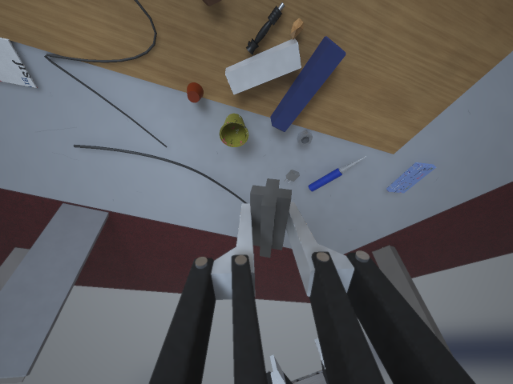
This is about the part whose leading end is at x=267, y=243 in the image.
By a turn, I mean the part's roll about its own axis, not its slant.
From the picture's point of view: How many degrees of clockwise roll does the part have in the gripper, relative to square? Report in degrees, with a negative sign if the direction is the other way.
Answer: 14
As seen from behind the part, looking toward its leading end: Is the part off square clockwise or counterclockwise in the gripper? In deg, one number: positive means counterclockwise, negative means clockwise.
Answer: -14
